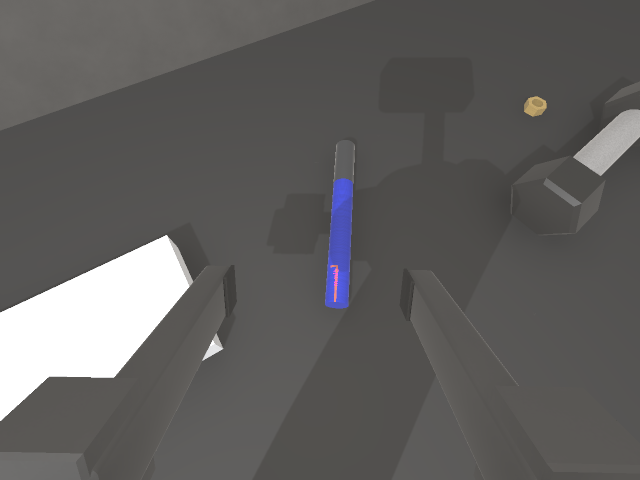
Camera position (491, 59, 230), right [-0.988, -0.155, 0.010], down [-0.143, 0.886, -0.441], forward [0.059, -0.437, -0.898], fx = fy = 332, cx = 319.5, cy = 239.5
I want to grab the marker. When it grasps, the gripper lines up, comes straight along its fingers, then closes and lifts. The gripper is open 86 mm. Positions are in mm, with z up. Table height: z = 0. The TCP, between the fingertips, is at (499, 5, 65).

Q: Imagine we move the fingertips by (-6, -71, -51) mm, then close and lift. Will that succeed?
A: Yes

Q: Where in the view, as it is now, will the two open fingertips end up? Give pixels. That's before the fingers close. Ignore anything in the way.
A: (283, 217) and (397, 219)

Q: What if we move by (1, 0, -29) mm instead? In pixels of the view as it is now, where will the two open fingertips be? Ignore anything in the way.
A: (245, 299) and (388, 302)

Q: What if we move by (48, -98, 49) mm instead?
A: (175, 62) and (339, 66)

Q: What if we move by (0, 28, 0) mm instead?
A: (220, 337) and (398, 341)

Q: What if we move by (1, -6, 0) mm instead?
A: (236, 273) and (399, 276)

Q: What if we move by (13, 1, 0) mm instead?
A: (210, 282) and (375, 285)

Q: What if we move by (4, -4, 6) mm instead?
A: (227, 270) and (395, 274)
